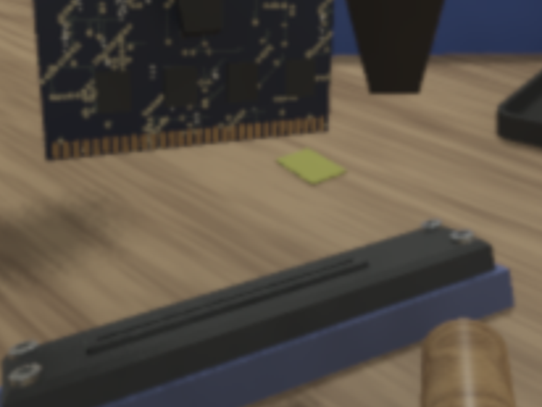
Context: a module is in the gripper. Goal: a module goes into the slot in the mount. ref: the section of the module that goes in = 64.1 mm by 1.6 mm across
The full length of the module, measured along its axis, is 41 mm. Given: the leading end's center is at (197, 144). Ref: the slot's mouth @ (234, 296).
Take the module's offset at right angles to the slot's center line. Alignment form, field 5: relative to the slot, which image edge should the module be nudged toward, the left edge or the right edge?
Right edge
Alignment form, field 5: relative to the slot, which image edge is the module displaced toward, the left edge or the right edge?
Left edge
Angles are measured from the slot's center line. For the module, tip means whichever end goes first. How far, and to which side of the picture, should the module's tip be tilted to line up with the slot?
10° to the right
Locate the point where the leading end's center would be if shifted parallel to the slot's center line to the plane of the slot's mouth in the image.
(230, 307)
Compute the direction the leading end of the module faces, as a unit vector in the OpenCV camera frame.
[-0.06, 0.94, 0.33]
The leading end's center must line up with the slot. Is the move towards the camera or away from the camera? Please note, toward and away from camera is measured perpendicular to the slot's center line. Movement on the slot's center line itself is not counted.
away
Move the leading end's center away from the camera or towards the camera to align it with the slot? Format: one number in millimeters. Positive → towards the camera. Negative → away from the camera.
-7
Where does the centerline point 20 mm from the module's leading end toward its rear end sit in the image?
(196, 59)
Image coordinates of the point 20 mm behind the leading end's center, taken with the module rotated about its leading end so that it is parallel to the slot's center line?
(179, 57)
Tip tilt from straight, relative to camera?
13° away from the camera.
